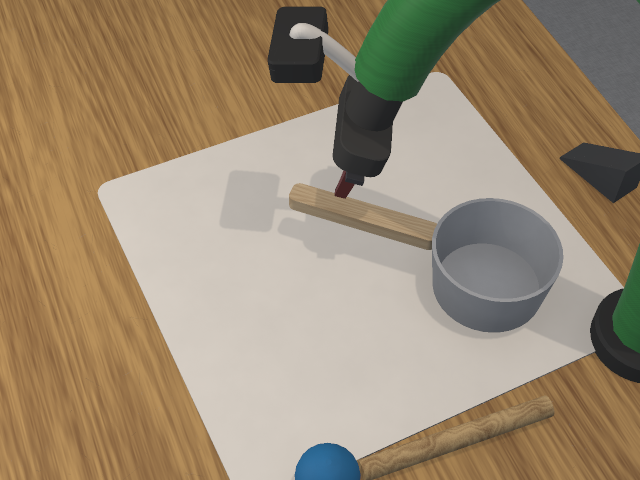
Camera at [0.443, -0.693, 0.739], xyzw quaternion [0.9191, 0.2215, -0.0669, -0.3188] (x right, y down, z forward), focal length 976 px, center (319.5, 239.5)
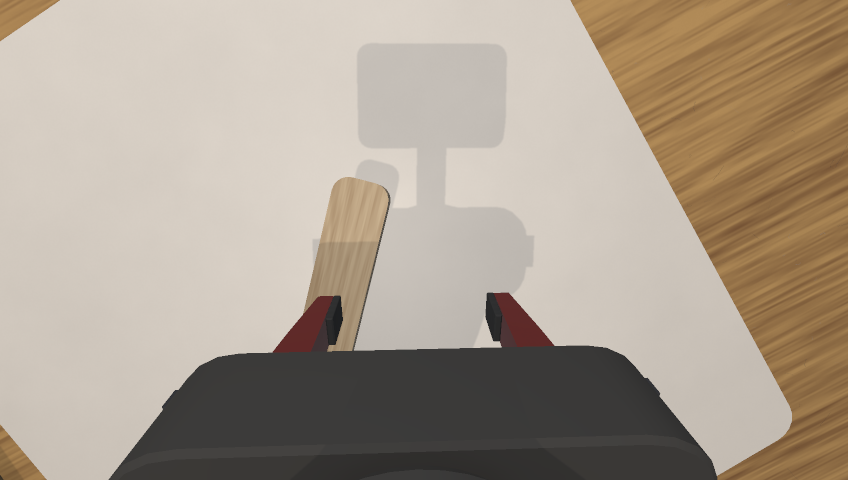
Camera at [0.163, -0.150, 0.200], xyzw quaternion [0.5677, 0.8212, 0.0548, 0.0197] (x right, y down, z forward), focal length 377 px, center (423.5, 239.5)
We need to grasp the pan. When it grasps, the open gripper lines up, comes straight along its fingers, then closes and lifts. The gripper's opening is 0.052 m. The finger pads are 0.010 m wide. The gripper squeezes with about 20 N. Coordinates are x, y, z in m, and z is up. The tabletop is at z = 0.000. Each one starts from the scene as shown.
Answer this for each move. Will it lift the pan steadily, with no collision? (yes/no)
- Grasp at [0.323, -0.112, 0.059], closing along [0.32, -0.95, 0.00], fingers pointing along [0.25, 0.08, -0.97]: no
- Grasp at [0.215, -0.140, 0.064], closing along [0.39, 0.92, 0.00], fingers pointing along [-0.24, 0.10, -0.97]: no
